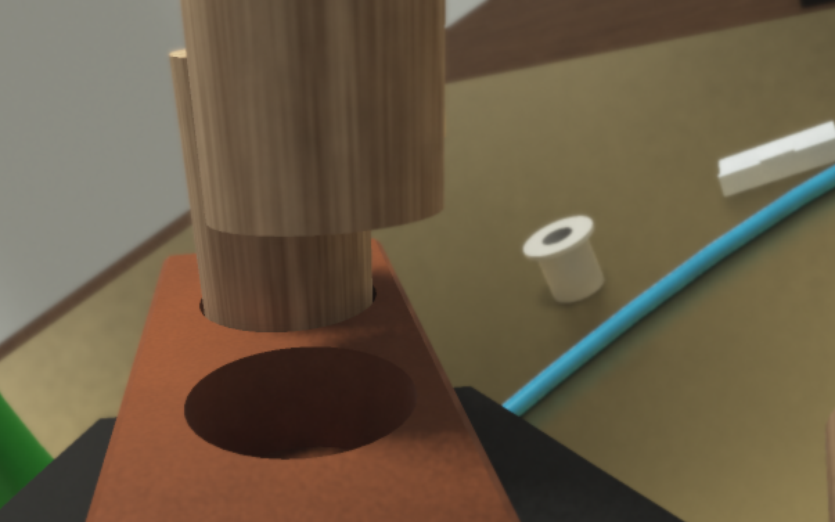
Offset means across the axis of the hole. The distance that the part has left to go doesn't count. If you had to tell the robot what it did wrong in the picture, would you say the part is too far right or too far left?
I'd say it's too far right.
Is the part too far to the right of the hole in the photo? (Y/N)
Y
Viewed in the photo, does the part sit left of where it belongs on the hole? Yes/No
No
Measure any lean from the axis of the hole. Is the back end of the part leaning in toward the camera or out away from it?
away
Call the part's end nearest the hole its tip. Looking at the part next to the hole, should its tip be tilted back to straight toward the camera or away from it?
Its tip should be tilted back away from the camera.
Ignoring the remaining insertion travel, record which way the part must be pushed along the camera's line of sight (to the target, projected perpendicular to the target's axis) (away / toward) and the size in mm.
Toward, 5.3 mm
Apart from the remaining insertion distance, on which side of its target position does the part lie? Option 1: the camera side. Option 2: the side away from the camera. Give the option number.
2
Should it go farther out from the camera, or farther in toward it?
Farther in toward the camera, 5.3 mm.
